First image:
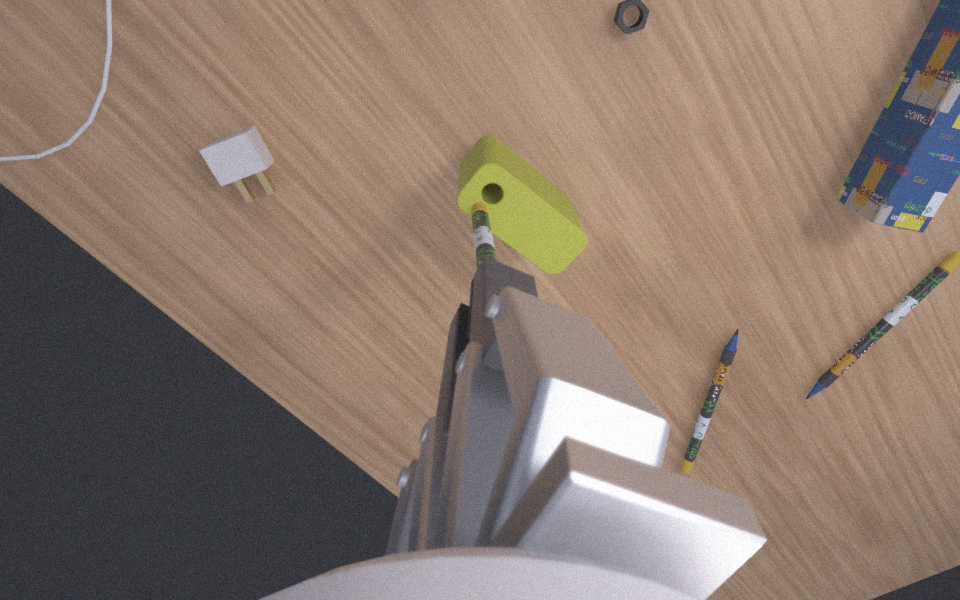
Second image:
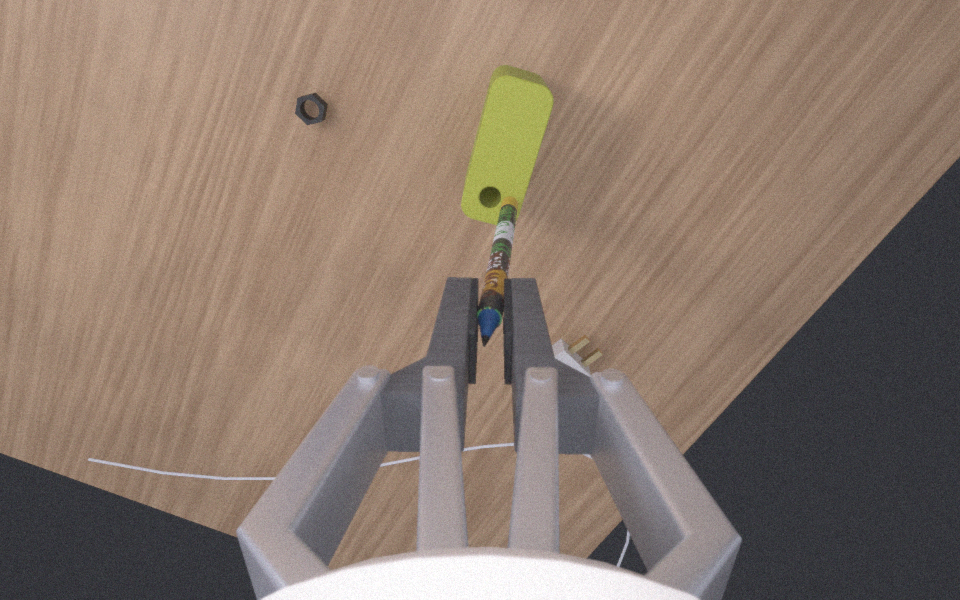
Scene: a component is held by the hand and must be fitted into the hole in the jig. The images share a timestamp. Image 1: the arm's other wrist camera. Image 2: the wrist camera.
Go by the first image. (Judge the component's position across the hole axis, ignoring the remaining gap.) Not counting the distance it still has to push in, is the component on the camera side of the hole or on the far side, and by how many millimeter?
On the far side, 6.6 mm.
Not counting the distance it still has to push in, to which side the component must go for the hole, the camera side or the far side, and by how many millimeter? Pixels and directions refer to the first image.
To the camera side, 6.6 mm.
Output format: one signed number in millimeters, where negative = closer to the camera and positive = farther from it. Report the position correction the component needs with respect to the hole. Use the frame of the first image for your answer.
-6.6
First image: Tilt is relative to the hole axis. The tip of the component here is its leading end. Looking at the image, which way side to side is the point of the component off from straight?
Left
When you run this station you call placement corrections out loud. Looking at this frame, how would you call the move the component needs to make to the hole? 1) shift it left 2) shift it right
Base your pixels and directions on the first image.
2
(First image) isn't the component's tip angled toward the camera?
no
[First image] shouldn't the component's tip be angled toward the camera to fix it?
yes
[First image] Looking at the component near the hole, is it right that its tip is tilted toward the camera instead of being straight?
No
